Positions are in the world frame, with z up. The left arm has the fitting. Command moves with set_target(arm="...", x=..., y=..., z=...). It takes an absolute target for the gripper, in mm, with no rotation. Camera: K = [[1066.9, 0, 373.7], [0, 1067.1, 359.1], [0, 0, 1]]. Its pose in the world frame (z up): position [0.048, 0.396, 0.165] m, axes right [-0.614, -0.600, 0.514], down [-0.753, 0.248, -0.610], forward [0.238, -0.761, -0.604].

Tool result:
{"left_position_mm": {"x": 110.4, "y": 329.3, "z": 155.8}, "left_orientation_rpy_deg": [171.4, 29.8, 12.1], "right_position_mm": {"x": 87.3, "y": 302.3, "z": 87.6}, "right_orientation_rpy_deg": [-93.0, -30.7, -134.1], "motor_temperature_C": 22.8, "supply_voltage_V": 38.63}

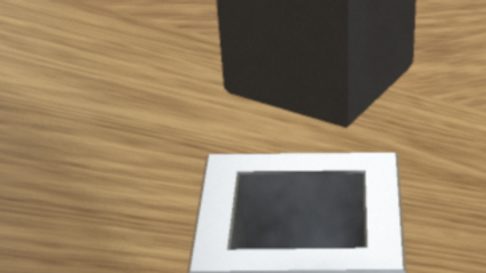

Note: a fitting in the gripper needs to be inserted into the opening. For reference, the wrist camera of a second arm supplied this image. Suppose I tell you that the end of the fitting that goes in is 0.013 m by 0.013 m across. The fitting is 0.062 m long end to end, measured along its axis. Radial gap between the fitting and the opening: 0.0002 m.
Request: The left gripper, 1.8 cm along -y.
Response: set_target(arm="left", x=110.4, y=311.3, z=155.8)
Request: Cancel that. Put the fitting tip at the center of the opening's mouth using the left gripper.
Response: set_target(arm="left", x=106.5, y=326.0, z=142.1)
